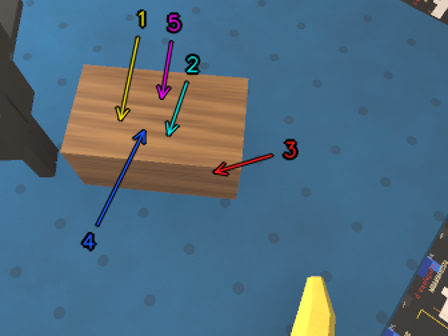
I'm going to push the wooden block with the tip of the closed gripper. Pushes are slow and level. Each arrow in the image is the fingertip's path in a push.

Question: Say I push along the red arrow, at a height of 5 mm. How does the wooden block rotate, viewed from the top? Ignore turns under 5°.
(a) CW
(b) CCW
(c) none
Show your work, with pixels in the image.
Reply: The push goes from (271, 155) to (215, 172).
In the image, it goes mostly left.
The center of mass is at (162, 134). Projected to the push's height, it's at (165, 148).
The push's line passes below the center of mass.
Pushing left, below the center of mass, turns it clockwise.
Answer: a
